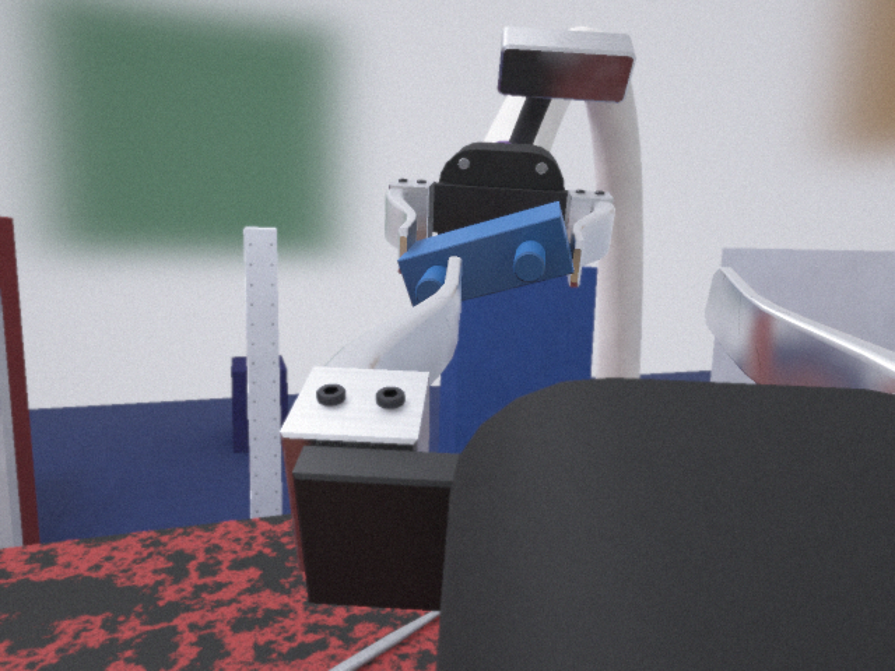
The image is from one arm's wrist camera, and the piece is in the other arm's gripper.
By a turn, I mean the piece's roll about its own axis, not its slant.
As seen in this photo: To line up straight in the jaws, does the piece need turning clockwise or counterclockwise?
clockwise
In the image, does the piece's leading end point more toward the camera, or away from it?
toward
